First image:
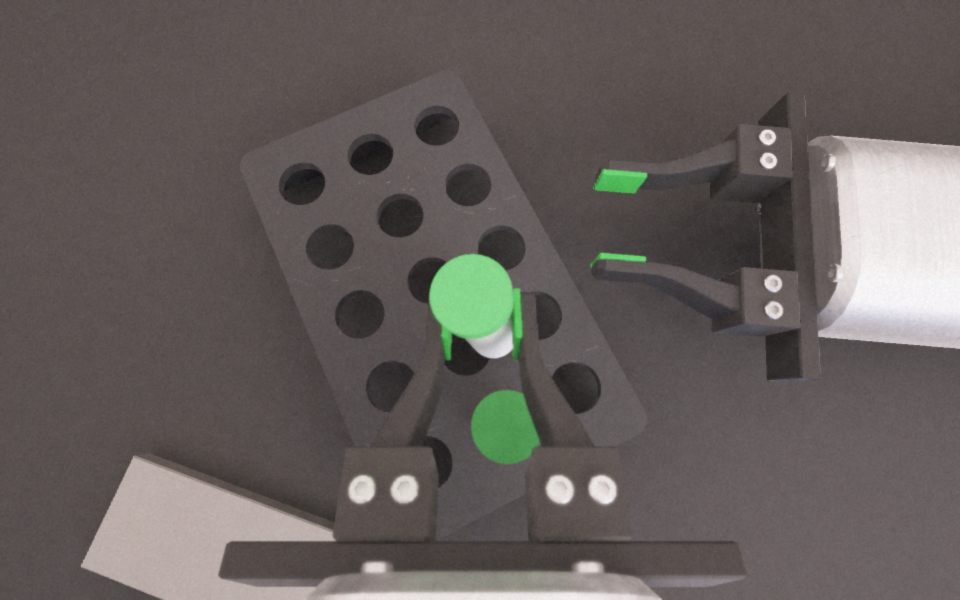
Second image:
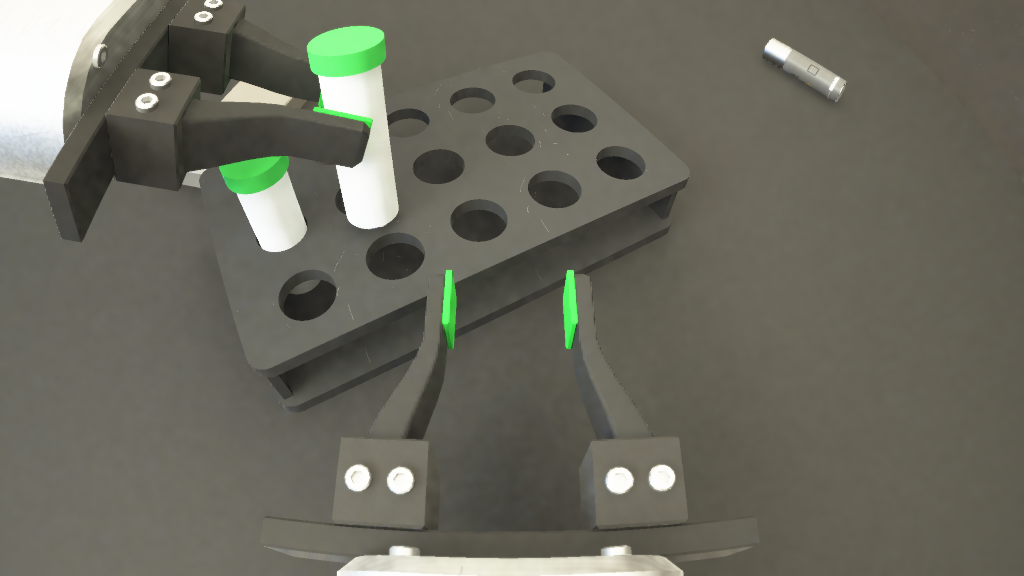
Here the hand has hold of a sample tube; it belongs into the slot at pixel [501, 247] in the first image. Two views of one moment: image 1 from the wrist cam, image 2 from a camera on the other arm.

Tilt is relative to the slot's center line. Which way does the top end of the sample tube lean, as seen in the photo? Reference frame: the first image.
Left
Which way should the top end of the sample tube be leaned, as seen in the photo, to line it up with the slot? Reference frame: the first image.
Right
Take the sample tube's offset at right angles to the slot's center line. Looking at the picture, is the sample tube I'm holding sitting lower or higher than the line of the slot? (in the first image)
lower
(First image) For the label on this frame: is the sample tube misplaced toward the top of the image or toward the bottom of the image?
Bottom
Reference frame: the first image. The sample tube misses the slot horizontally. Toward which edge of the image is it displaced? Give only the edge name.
left
